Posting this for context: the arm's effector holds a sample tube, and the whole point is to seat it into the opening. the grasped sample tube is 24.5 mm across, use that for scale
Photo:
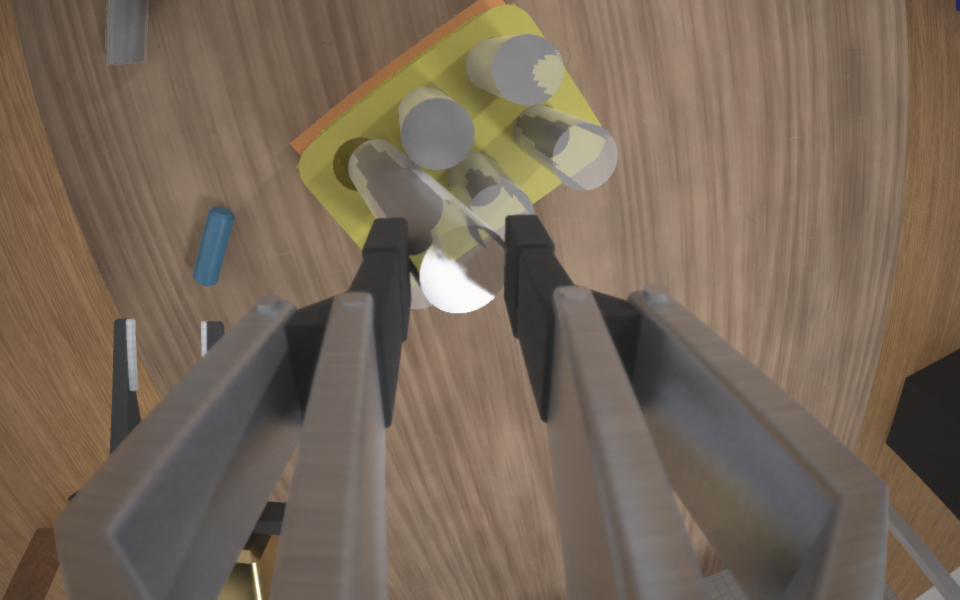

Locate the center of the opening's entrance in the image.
[360, 164]
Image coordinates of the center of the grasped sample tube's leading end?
[375, 165]
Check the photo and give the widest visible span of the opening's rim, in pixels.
55 px
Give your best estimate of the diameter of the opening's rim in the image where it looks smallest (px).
54 px
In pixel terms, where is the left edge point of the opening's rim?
[332, 166]
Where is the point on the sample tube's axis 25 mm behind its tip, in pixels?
[387, 180]
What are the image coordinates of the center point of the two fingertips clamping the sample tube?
[456, 259]
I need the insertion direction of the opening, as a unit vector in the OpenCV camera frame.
[-0.14, -0.43, 0.89]
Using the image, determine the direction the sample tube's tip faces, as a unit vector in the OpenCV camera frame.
[-0.36, -0.45, 0.82]
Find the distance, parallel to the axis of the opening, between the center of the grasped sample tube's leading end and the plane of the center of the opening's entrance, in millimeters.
Hard to tell from nearly end-on: probably 0 to 24 mm. A side view would help.
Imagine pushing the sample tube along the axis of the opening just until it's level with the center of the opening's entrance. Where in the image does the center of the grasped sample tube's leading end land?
[375, 163]
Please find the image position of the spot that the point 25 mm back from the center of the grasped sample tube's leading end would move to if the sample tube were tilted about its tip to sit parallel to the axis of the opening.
[373, 178]
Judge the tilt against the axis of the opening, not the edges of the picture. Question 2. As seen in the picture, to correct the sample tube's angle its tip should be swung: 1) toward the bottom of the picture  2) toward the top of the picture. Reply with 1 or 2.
1
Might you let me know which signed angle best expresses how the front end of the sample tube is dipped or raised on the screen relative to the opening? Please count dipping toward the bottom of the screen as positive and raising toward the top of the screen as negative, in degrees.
-3°
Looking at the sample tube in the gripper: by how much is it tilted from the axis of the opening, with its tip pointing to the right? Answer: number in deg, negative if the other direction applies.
-13
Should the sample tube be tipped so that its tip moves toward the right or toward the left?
Its tip should move toward the right.
